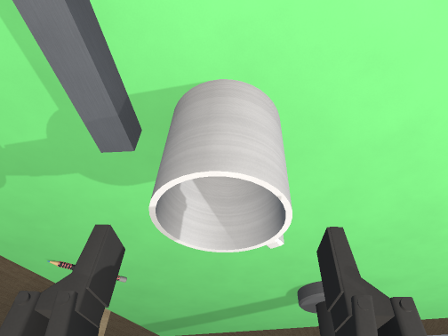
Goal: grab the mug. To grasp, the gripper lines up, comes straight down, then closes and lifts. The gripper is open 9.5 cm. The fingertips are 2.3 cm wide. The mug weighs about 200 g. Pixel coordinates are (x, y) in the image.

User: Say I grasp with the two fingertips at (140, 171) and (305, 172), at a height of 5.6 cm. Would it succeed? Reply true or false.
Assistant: true
